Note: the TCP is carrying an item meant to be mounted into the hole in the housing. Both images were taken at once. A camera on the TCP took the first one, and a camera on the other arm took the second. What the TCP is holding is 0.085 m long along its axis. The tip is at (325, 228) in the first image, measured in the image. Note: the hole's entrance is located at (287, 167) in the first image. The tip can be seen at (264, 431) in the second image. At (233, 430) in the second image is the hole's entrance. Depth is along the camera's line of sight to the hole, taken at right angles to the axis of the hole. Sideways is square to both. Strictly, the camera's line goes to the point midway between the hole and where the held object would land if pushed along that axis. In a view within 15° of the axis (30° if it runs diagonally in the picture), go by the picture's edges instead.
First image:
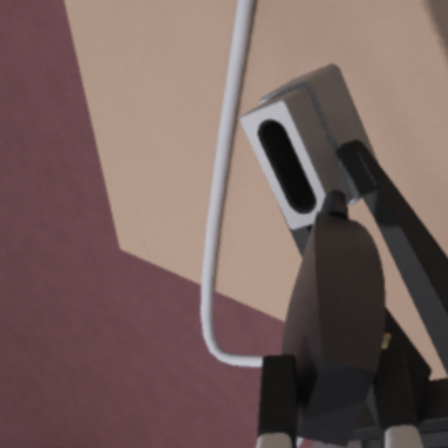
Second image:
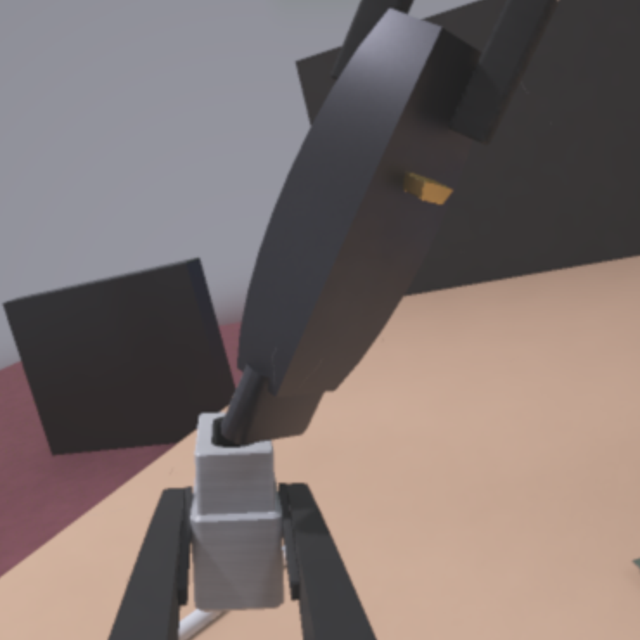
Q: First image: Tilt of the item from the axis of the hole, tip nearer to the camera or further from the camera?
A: Further
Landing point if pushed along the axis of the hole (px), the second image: (264, 452)
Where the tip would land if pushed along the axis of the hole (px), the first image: (332, 222)
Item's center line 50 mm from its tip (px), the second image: (361, 214)

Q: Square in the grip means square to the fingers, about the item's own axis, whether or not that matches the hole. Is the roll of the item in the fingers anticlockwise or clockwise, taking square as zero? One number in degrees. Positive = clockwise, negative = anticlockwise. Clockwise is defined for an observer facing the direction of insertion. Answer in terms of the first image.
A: 19
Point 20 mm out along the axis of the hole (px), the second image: (230, 346)

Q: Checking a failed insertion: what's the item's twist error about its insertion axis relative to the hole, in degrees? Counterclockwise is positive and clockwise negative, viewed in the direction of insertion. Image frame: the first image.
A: -42°

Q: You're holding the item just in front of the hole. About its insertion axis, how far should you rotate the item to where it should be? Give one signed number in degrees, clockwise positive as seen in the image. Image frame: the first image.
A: -42°
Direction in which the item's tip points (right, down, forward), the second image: [-0.38, 0.87, 0.32]

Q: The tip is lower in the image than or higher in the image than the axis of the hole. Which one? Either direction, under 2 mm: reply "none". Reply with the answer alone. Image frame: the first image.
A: Lower

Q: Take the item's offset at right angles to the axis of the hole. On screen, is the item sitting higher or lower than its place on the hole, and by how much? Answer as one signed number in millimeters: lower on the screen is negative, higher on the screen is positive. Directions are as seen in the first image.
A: -20.8 mm
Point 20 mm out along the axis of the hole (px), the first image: (254, 192)

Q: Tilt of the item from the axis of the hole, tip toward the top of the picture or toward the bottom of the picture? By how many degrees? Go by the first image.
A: Up, 18°

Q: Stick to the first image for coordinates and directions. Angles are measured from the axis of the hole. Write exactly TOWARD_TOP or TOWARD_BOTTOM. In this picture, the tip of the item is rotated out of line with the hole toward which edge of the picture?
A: TOWARD_TOP

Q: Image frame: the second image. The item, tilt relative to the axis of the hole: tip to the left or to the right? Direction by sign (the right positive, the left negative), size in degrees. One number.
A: -23

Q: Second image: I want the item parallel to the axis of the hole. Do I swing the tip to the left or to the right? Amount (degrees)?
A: Right, 23°

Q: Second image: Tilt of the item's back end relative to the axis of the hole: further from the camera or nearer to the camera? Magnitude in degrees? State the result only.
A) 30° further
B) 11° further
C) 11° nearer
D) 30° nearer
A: C

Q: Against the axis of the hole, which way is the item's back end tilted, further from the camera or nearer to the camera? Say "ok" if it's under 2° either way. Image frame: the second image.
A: Nearer
